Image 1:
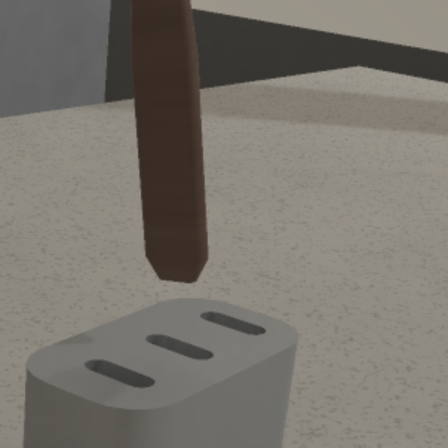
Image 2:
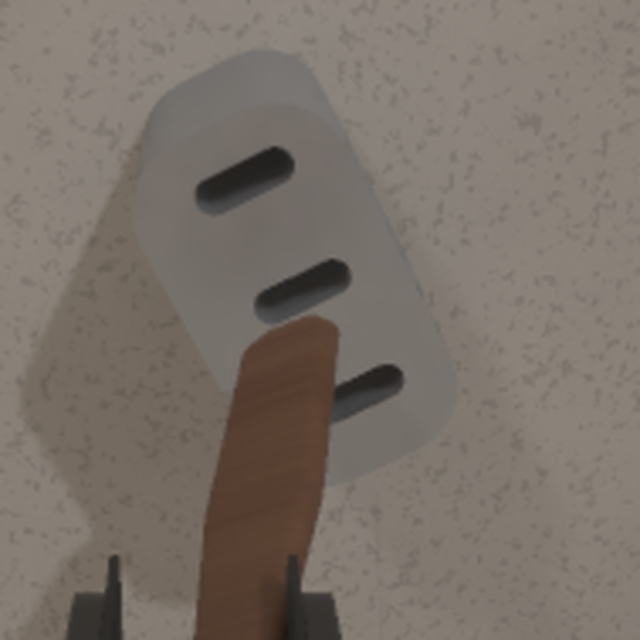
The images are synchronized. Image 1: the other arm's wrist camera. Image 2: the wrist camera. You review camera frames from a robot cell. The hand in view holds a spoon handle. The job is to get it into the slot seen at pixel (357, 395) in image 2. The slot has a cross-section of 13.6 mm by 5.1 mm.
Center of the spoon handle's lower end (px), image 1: (178, 279)
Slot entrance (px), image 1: (119, 373)
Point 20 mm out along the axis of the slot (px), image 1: (128, 256)
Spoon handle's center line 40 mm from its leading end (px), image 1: (162, 35)
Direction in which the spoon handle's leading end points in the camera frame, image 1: [0.10, 0.93, 0.36]
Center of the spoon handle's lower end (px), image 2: (293, 330)
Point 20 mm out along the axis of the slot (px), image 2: (375, 466)
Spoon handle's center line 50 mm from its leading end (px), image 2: (247, 598)
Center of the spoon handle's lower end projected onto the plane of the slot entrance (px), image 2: (287, 295)
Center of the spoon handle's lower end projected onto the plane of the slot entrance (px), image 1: (171, 342)

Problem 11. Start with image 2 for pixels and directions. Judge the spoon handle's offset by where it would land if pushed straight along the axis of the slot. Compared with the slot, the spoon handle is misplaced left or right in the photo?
Left

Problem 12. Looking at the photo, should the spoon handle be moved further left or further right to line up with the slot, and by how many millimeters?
Further right, 6.2 mm

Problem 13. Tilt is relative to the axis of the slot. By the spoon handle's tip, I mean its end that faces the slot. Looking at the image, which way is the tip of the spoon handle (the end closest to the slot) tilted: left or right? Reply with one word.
right

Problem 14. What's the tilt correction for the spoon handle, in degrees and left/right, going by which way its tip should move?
9° left

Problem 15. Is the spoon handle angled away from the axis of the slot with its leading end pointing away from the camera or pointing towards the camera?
Towards

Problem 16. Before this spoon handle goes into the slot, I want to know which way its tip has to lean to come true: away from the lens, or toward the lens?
Away from the lens

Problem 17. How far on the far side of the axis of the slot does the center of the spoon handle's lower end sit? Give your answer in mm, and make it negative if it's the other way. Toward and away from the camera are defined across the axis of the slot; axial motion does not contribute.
-16.2

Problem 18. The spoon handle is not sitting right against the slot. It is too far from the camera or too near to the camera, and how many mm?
Too near to the camera, by 16.2 mm.
